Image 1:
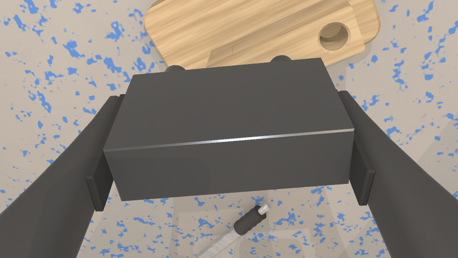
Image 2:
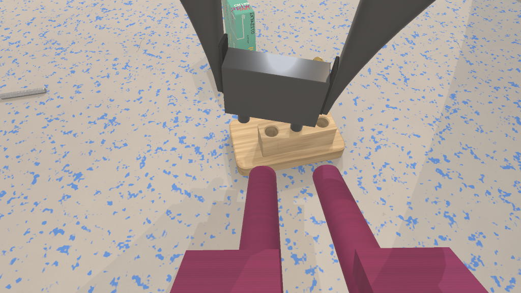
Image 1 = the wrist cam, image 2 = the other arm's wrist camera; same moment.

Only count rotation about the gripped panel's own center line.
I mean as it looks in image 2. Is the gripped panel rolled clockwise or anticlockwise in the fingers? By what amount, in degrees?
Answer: anticlockwise, 4 degrees
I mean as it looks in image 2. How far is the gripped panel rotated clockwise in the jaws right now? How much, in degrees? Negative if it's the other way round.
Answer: -4
